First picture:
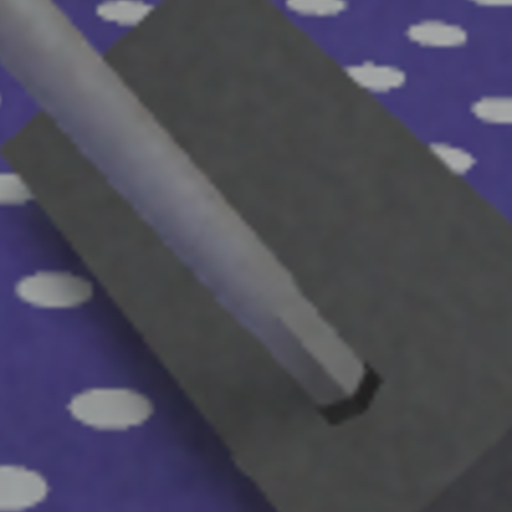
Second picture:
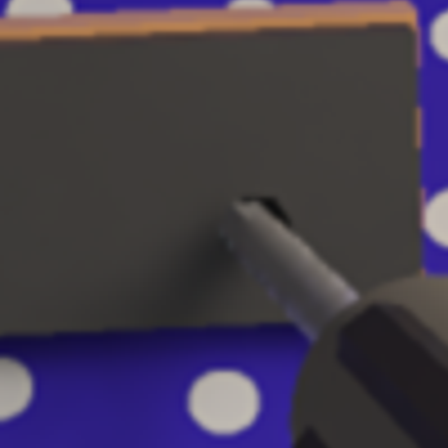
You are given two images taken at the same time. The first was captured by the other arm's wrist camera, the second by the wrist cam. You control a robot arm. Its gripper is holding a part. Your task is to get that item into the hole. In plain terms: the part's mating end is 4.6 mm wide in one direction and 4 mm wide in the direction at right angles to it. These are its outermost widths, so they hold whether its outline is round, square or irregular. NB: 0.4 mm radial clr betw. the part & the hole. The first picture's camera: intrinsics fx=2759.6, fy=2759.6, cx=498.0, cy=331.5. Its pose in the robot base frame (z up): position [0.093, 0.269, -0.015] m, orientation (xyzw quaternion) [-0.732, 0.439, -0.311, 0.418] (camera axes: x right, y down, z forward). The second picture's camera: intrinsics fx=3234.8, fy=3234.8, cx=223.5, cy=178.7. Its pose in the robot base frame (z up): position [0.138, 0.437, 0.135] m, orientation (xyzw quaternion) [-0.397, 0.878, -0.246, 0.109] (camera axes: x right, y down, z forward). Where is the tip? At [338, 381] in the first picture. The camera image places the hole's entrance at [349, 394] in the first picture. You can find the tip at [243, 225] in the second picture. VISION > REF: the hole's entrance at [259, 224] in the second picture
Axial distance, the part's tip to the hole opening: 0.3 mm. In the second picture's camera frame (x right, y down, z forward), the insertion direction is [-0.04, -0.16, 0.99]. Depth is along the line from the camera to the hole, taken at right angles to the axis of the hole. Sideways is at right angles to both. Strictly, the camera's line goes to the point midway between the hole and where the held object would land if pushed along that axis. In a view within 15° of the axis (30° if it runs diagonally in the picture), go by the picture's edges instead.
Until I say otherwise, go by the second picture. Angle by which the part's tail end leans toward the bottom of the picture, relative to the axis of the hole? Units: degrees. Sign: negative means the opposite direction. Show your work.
Tip at [243, 225]
50 mm back along its center line: [342, 326]
If it were straight, that would be at [273, 348]
The difference has a component of 20.5 px toward the top of the picture
At about 13.87 px/mm, that's 20.5 / 13.87 = 1.5 mm
Its tail end leans asin(1.5 / 50) = 2° that way, so its tip points toward the bottom of the picture
So: -2
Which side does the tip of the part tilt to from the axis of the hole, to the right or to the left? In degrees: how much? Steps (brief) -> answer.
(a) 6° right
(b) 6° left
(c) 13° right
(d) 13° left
Tip at [243, 225]
50 mm back along its center line: [342, 326]
If it were straight, that would be at [273, 348]
The difference has a component of 69.8 px to the right
At about 14.14 px/mm, that's 69.8 / 14.14 = 4.9 mm
Its tail end leans asin(4.9 / 50) = 6° that way, so its tip points to the left
So: b
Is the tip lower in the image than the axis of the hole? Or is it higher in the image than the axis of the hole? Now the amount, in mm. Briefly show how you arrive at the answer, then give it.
Tip at [243, 225], hole at [259, 224]
Gap along the axis ≈ 0.3 mm
Pushed straight in, it lands at [243, 224]
Its miss has a component of 0.4 px toward the bottom of the picture
Scale that way ≈ 11.46 px/mm
Offset = 0.4 / 11.46 = 0.0 mm
So: 0.0 mm
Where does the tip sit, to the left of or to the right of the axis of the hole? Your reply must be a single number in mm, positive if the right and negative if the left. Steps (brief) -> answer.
Tip at [243, 225], hole at [259, 224]
Gap along the axis ≈ 0.3 mm
Pushed straight in, it lands at [243, 224]
Its miss has a component of 16.4 px to the left
Scale that way ≈ 11.62 px/mm
Offset = 16.4 / 11.62 = 1.4 mm
So: -1.4
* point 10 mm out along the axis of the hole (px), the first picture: [266, 306]
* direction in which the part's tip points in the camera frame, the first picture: [0.44, 0.56, 0.70]
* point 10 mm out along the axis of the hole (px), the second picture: [265, 245]
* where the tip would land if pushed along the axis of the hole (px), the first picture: [340, 384]
